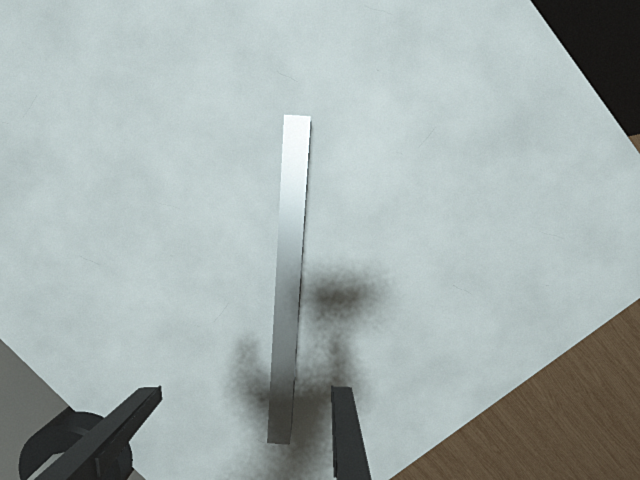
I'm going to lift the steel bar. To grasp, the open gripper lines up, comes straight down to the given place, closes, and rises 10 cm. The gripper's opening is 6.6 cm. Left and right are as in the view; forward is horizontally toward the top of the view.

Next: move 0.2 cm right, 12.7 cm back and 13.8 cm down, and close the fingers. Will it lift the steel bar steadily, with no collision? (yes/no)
no
